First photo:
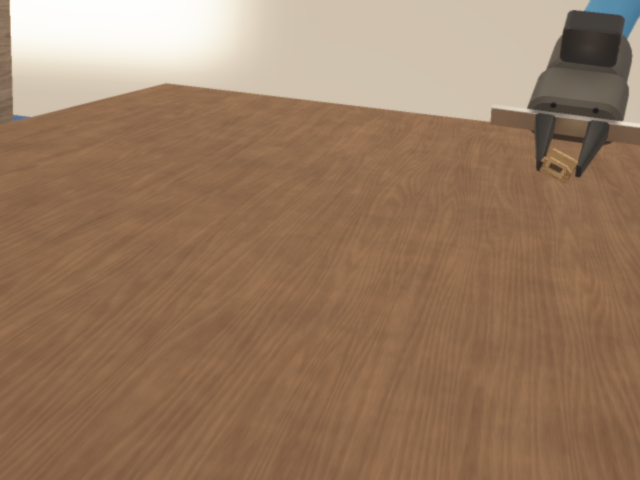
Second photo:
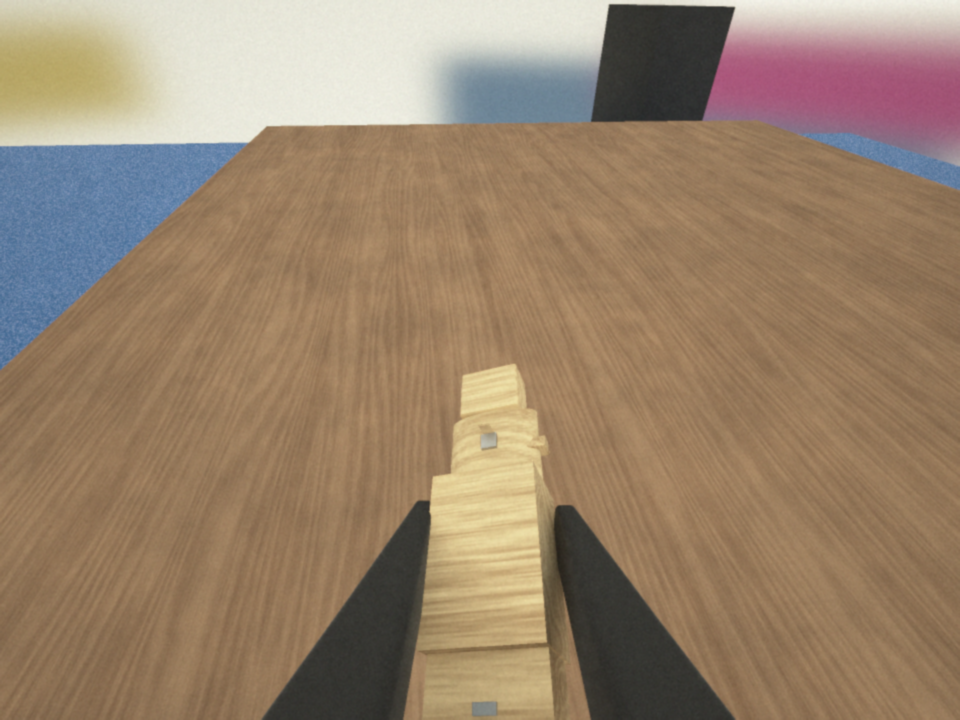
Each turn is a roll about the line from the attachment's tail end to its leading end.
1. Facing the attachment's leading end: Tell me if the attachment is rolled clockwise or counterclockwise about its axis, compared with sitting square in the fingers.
clockwise
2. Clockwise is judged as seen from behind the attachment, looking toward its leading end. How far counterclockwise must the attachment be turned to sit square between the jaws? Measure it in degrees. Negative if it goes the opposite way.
-20
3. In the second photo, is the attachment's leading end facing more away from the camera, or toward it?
away
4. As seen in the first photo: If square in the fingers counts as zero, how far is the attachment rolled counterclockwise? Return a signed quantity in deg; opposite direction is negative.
-20
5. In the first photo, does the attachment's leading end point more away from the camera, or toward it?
toward
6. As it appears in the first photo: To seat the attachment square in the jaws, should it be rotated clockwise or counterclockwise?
counterclockwise
